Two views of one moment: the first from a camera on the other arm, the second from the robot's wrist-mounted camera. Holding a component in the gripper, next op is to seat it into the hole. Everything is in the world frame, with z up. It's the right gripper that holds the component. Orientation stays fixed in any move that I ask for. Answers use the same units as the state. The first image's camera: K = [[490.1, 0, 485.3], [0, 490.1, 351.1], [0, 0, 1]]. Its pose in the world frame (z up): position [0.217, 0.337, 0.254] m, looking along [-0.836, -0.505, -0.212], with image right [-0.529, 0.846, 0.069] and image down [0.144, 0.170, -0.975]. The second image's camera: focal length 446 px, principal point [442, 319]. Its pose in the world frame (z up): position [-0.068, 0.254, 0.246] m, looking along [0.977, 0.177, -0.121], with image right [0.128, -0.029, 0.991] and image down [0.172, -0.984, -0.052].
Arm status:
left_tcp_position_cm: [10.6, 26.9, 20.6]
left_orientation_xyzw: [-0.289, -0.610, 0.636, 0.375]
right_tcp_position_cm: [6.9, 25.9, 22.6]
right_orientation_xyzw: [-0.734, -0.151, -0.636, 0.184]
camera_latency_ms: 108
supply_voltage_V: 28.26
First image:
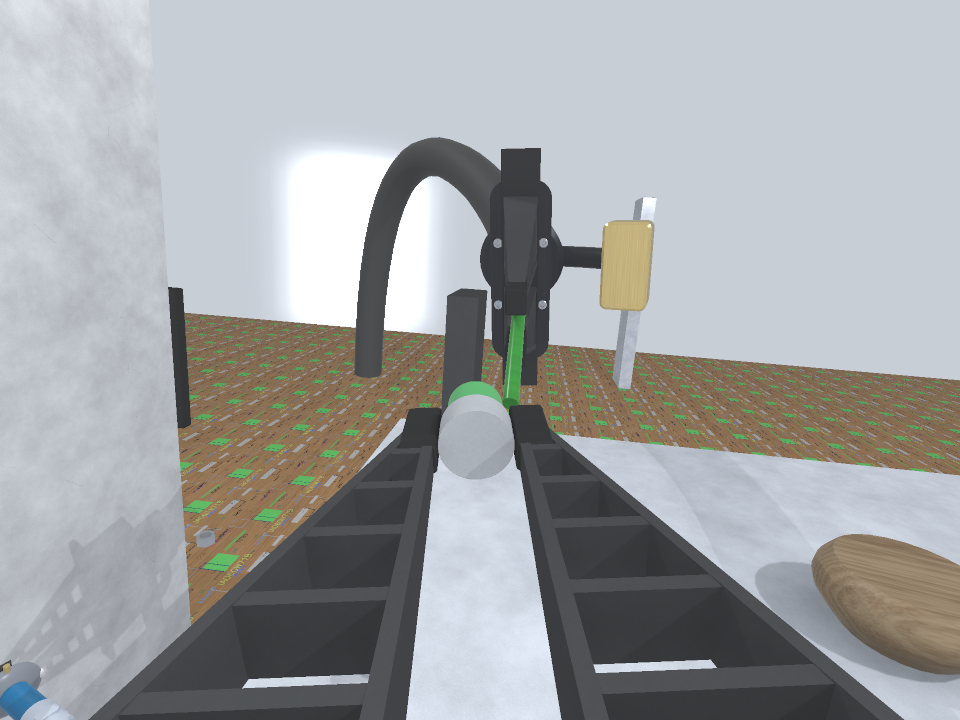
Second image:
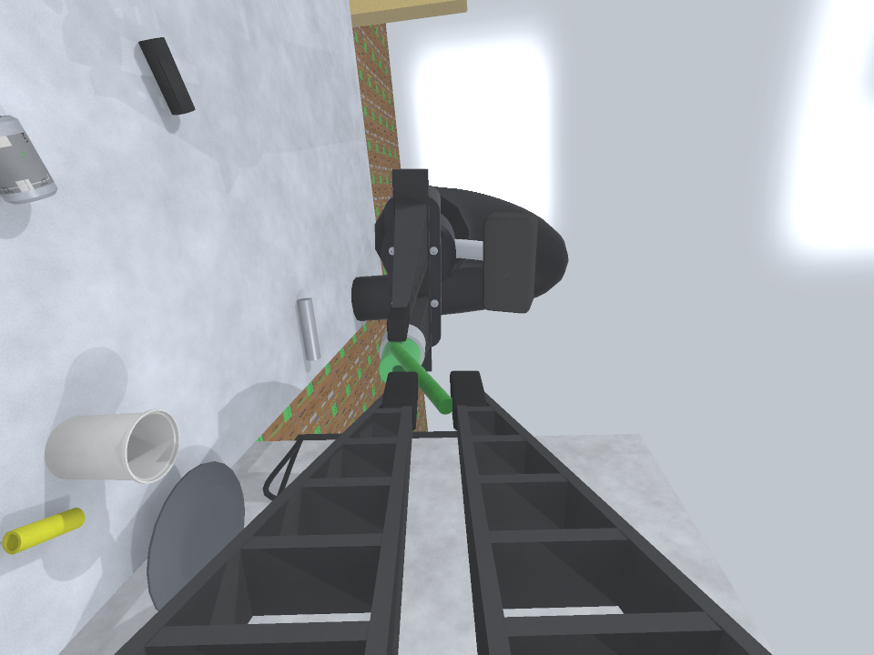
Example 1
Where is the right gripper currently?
[6.9, 25.9, 22.6]

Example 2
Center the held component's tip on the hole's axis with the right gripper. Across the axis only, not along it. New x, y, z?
[7.5, 25.0, 22.5]

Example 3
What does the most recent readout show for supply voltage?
28.26 V

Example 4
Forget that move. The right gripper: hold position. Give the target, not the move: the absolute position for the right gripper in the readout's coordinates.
[6.9, 25.9, 22.6]
